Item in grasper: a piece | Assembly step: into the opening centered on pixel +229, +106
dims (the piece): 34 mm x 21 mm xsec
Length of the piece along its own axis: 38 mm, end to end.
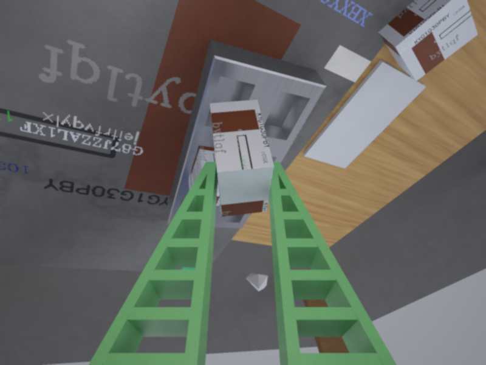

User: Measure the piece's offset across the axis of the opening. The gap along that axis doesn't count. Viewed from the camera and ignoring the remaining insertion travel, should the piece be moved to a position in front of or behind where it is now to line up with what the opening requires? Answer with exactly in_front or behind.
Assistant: behind
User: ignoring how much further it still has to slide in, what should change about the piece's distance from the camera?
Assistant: make it farther
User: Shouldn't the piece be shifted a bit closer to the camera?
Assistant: No
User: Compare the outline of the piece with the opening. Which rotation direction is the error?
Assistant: Counterclockwise
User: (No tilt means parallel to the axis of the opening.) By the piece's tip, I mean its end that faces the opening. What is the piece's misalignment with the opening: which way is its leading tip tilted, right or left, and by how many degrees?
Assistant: Right, 3.1 degrees
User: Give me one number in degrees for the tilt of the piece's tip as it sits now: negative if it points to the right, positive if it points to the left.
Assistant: -3.1°
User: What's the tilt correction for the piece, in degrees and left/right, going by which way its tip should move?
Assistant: 3.1° left
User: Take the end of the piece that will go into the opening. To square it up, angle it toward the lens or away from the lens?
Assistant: Away from the lens
